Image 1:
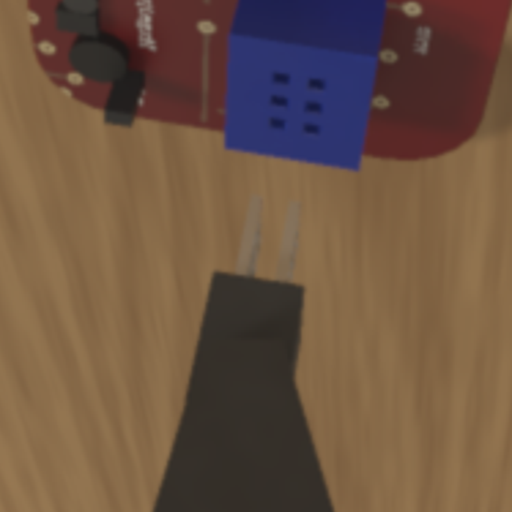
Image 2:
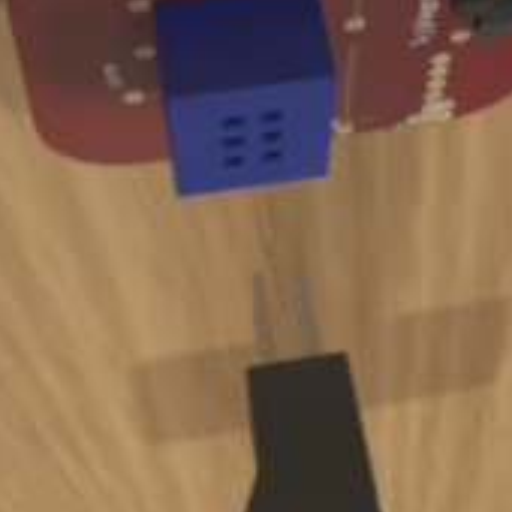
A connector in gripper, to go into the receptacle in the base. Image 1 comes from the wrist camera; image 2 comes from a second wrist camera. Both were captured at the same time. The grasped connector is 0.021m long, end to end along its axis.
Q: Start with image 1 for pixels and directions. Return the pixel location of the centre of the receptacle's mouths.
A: (296, 105)

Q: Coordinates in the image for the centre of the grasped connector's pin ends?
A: (275, 220)

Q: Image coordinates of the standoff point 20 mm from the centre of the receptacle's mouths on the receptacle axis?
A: (262, 270)

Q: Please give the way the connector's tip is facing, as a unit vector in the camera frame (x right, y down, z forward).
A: [0.18, -0.78, 0.60]

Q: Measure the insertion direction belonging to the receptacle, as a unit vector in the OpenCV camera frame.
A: [0.18, -0.71, 0.68]

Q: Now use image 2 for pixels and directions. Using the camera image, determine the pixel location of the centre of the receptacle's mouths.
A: (252, 140)

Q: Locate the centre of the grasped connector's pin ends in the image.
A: (278, 294)

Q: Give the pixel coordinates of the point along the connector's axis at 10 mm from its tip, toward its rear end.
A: (298, 402)

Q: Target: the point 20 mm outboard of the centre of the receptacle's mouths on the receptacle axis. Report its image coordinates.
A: (292, 349)

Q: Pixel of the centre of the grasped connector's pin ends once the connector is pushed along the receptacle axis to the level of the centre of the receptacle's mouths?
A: (250, 144)

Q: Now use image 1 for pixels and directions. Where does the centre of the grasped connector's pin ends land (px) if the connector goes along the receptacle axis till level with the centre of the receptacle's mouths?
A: (299, 101)

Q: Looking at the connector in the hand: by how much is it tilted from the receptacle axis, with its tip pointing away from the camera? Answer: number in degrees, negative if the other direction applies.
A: -6

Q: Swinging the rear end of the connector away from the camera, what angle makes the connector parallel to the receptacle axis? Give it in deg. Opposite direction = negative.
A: -6

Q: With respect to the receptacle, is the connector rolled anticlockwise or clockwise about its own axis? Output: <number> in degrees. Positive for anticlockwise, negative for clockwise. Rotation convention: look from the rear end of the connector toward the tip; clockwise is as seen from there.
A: 1

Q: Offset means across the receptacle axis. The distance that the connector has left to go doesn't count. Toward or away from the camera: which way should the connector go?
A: Away from the camera
